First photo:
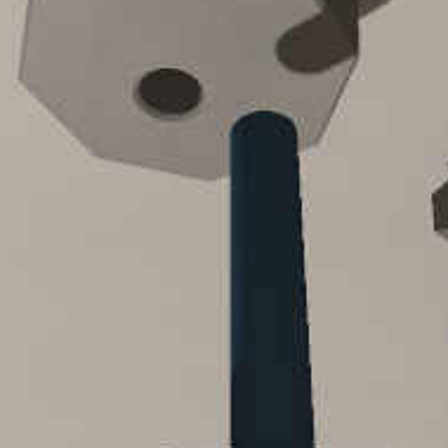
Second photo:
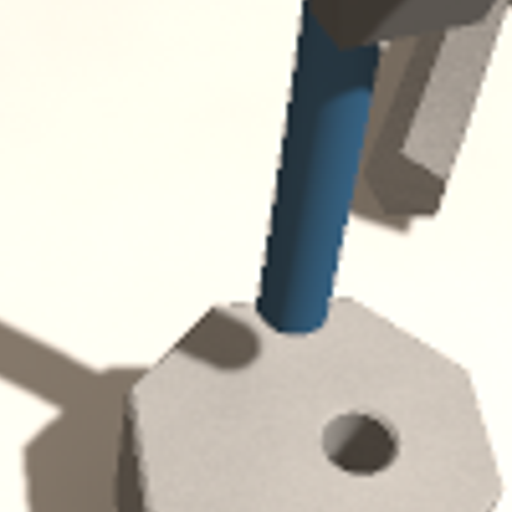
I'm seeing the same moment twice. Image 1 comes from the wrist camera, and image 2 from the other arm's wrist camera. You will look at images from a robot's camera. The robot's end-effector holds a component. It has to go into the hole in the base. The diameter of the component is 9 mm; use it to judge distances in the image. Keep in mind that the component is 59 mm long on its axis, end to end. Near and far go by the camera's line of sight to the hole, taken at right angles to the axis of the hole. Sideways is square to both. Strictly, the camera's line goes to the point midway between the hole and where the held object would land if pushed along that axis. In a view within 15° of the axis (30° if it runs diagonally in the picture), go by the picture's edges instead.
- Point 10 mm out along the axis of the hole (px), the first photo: [162, 146]
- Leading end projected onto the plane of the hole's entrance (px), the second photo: [278, 366]
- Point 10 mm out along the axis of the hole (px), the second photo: [374, 391]
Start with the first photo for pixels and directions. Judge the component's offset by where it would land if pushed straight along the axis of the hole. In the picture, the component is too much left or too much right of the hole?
Too much right
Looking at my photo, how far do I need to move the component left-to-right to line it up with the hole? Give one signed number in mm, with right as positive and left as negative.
-13.4 mm
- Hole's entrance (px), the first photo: [170, 95]
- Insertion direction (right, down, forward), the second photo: [-0.01, 0.66, 0.75]
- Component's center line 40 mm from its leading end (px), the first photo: [271, 396]
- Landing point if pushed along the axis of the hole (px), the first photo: [267, 74]
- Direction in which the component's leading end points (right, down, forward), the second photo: [0.00, 0.71, 0.70]
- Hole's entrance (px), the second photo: [358, 439]
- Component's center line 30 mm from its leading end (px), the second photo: [325, 126]
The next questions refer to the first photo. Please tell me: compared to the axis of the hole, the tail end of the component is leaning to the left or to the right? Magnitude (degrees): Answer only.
Right, 3.7°
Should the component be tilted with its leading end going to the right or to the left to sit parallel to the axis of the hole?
Right
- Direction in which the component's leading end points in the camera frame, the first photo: [0.00, -0.77, 0.64]
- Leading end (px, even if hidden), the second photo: [291, 313]
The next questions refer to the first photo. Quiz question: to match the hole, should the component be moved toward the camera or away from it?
Away from it
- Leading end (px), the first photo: [263, 130]
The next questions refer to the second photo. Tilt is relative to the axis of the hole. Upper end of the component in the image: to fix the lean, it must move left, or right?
right
